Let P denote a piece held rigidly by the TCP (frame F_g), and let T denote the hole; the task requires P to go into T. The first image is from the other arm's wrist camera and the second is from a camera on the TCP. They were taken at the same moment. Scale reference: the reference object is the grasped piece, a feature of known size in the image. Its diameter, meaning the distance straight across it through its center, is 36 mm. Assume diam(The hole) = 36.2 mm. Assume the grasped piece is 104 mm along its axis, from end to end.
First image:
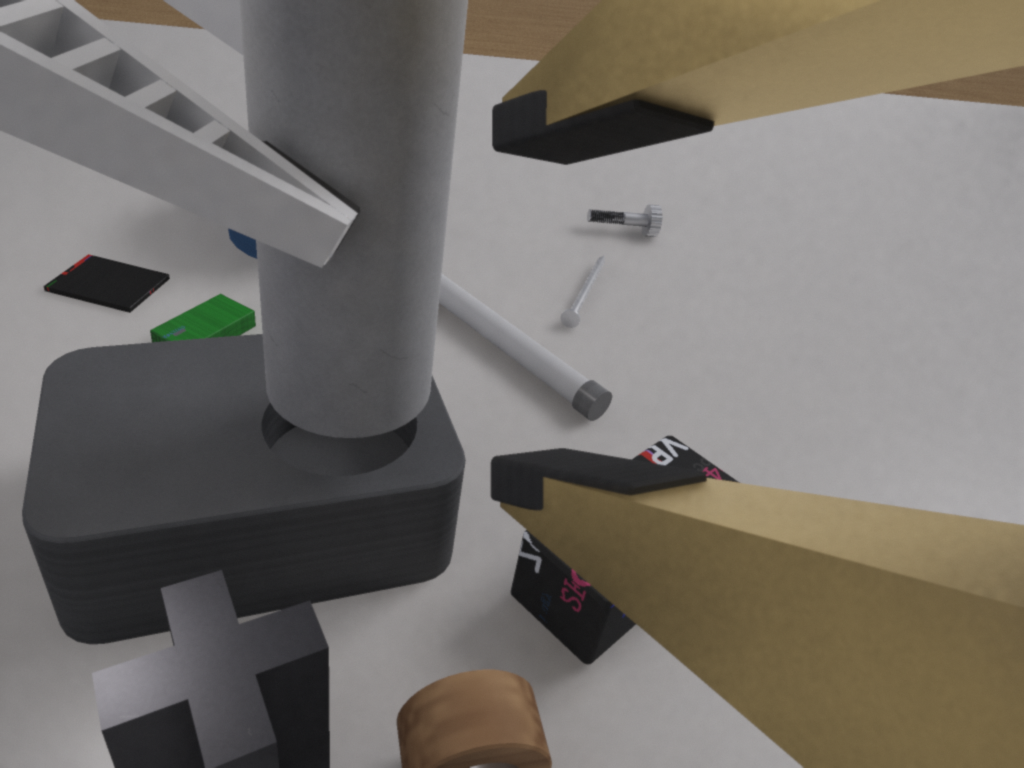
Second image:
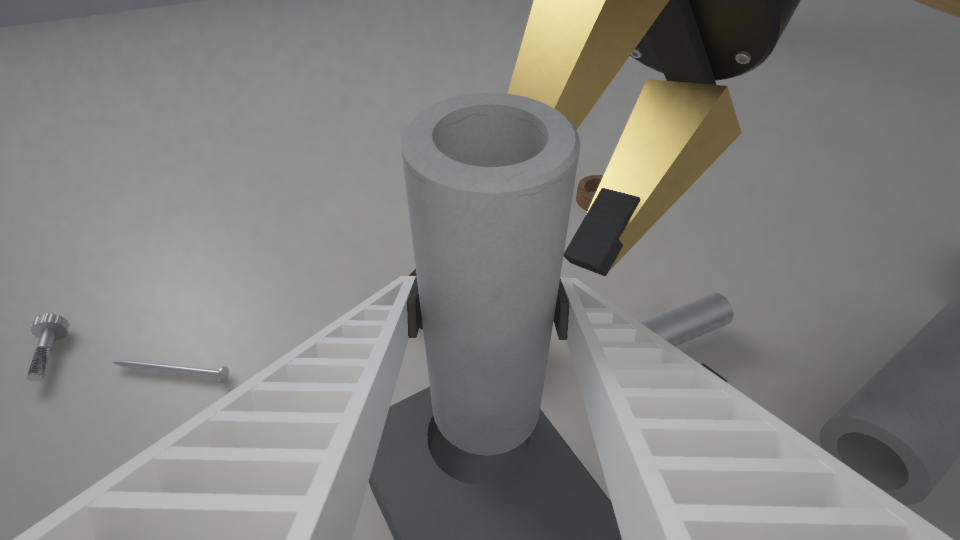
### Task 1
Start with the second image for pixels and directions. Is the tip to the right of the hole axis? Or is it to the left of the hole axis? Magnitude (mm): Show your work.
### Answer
Tip at [486, 404], hole at [478, 433]
Gap along the axis ≈ 14.5 mm
Pushed straight in, it lands at [485, 425]
Its miss has a component of 7.0 px to the right
Scale that way ≈ 2.83 px/mm
Offset = 7.0 / 2.83 = 2.5 mm
Final answer: right, 2.5 mm
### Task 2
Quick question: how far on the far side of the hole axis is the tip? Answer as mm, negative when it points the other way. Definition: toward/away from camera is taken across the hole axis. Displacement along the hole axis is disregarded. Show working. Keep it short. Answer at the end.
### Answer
The second image: tip at [486, 404], hole at [478, 433]
The first image: tip at [350, 383], hole at [341, 421]
Let g be the gap along the axis, d the offset away from the second image's camera, and s the offset to the right in the second image
s ≈ 2.5 mm
In the second image it looks 9.4 mm out along the axis: 0.47 g + 0.88 d - 0.01 s = 9.4
In the first image it looks 8.6 mm out along the axis: 0.75 g - 0.25 d - 0.62 s = 8.6
Solving: g = 14.5 mm, d = 3.0 mm
Final answer: +3.0
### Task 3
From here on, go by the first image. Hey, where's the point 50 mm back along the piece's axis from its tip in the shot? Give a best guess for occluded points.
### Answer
[353, 173]
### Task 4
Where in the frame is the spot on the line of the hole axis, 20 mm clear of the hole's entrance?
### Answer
[341, 354]
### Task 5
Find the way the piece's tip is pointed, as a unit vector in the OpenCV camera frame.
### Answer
[-0.14, 0.78, 0.61]
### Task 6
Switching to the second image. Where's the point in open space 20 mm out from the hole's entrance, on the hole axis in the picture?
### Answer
[478, 403]
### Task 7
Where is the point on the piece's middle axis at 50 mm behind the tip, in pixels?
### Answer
[487, 307]
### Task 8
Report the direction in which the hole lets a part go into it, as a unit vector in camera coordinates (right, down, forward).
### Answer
[0.01, 0.70, 0.71]
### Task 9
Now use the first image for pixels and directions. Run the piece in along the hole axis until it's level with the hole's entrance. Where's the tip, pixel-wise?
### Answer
[349, 431]
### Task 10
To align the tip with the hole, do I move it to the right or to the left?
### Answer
left
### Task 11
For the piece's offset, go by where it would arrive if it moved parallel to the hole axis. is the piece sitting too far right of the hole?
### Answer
yes
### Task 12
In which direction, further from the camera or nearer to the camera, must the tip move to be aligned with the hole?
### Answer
further
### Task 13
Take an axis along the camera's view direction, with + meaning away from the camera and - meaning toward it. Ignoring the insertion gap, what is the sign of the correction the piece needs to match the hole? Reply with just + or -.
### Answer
+
